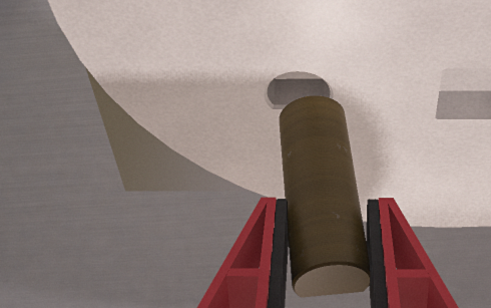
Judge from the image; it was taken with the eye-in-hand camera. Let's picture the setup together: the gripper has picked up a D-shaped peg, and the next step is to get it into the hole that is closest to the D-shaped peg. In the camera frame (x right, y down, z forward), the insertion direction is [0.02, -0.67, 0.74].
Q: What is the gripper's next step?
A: Tilt the D-shaped peg's tail end 6° to the left, pivoting on its tip. Shift the D-shaped peg 2.8 mm to the left and 5.0 mm away from the viewer. Then guide it straight in.
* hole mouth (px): x=298, y=95
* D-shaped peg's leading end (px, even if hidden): x=311, y=116
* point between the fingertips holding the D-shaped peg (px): x=327, y=218
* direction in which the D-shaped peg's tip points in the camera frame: [-0.08, -0.66, 0.74]
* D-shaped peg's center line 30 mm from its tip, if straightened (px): x=309, y=256
